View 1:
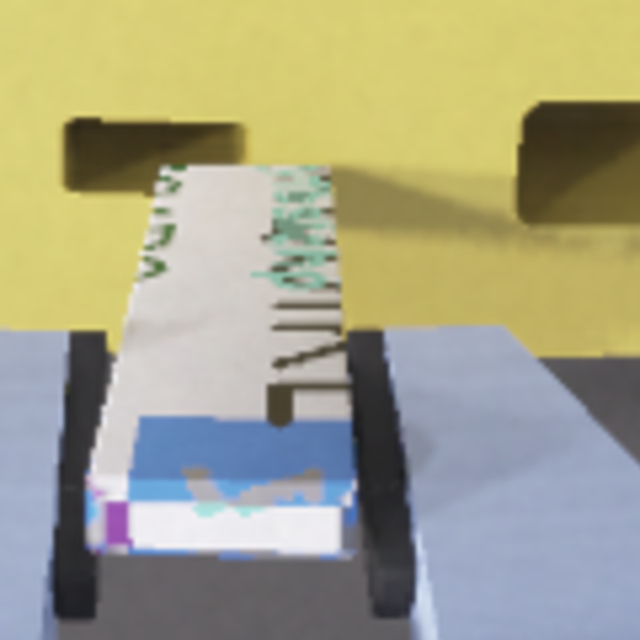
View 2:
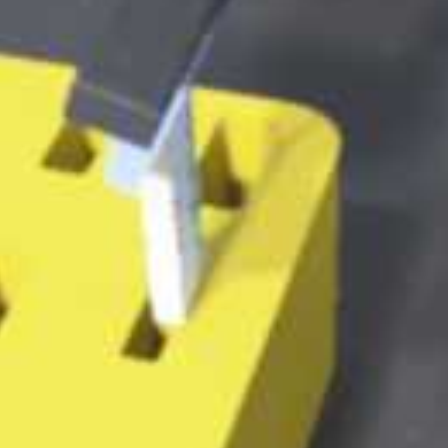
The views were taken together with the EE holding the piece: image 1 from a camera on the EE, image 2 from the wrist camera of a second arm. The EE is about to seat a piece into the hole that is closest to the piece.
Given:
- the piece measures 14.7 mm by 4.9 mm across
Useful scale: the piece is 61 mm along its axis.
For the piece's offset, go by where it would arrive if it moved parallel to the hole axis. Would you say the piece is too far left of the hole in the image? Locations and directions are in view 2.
No
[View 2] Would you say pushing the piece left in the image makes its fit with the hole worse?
No
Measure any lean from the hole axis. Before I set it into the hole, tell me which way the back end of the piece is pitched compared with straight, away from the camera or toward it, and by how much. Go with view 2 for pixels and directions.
Toward the camera by 3°
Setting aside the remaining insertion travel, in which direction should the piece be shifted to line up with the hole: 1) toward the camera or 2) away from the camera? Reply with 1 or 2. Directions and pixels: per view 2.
1
